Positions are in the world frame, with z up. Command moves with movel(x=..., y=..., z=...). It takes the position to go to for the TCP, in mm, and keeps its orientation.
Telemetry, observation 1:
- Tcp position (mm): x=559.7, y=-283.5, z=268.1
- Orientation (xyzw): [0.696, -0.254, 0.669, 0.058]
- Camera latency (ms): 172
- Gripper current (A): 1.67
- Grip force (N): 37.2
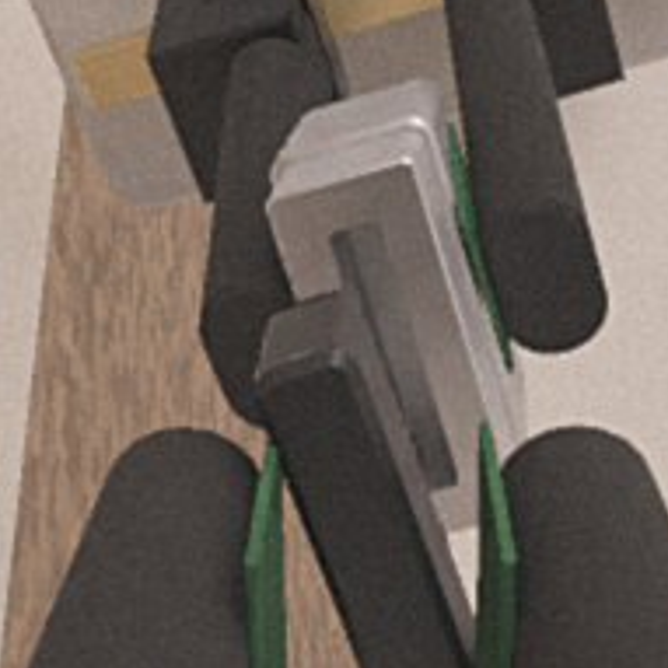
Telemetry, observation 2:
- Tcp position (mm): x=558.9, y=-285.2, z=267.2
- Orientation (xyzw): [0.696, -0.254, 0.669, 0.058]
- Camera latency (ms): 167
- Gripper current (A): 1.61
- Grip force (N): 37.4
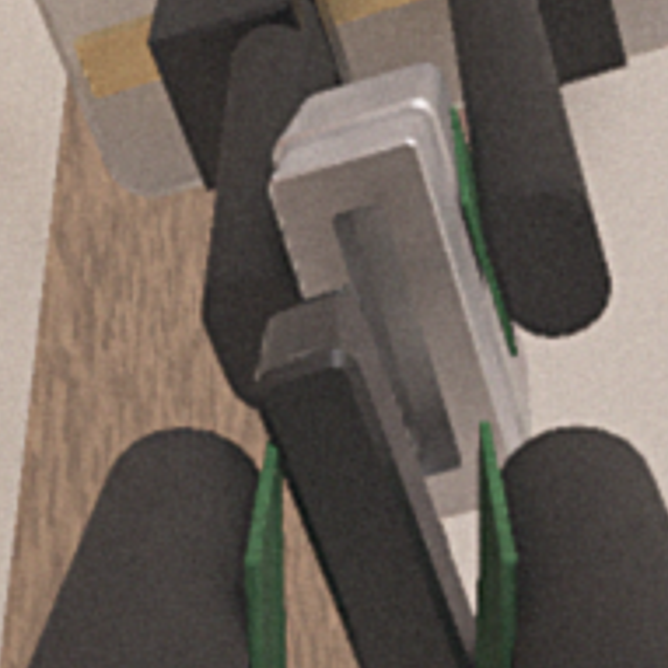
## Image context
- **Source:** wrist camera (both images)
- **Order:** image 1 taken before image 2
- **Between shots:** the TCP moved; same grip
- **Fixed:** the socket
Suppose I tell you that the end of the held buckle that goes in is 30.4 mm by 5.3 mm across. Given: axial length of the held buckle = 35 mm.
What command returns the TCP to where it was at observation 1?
movel(x=559.7, y=-283.5, z=268.1)
